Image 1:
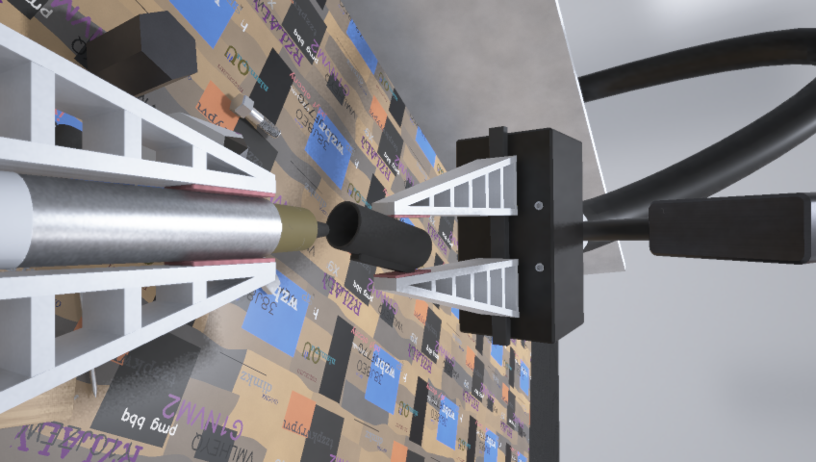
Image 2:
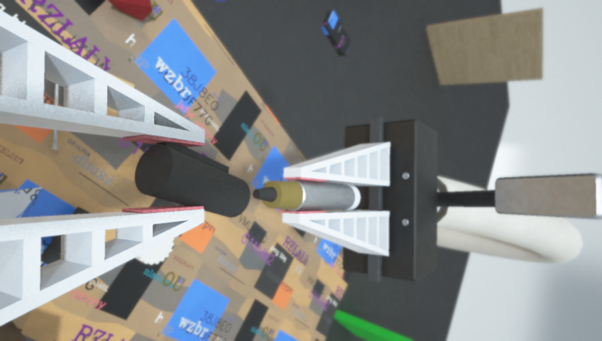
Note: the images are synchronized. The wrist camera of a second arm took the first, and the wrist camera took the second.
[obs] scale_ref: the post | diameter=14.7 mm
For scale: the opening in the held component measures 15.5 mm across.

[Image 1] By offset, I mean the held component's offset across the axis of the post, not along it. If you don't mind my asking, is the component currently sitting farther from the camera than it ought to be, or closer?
farther

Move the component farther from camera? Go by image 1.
No

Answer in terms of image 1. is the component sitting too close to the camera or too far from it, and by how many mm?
too far from the camera, 2.0 mm

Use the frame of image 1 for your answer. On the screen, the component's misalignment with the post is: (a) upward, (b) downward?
(a) upward

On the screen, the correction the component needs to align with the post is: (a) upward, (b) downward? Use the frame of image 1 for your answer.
(b) downward

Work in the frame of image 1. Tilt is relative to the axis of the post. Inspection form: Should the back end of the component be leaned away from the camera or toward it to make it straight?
The back end should be leaned 7.7° away from the camera.

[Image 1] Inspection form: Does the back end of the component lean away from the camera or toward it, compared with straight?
The back end leans 7.7° toward the camera.

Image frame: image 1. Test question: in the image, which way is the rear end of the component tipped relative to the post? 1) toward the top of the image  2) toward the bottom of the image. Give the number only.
2

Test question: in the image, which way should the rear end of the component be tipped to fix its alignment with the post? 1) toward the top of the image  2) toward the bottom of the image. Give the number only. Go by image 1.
1

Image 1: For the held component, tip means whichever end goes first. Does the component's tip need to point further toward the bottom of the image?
Yes
